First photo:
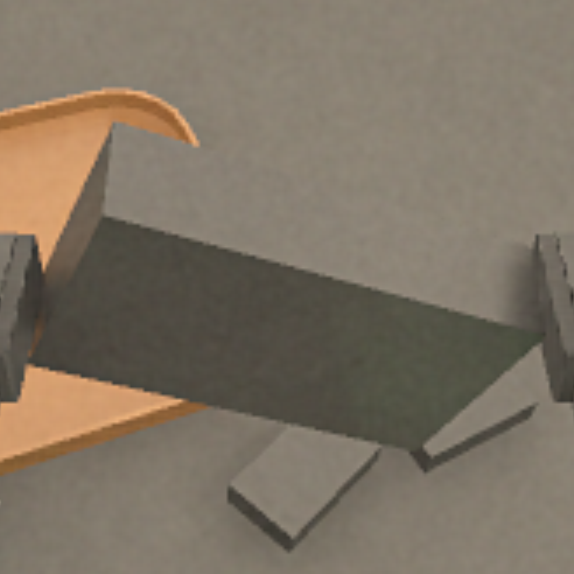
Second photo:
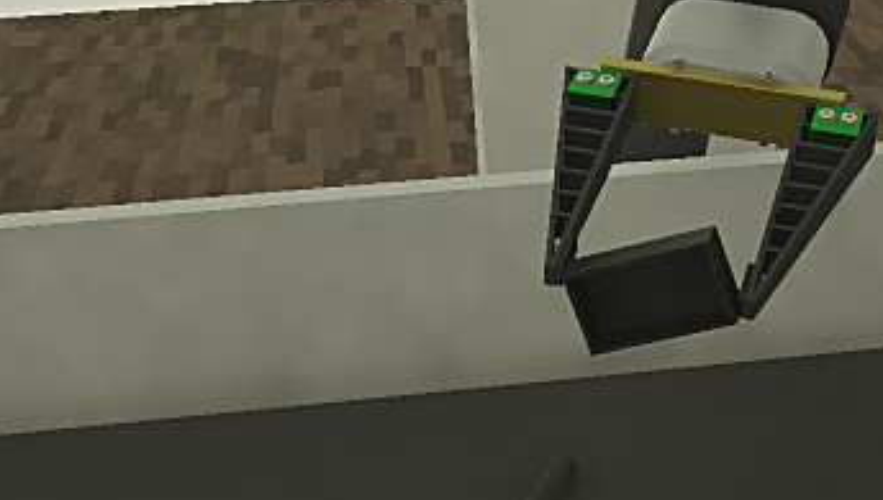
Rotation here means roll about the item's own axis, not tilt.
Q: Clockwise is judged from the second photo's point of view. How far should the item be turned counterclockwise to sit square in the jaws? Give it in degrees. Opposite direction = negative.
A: -24
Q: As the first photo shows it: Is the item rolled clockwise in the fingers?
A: Yes
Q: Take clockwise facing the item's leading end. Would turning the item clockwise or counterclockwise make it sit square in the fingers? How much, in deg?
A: Clockwise, 24°
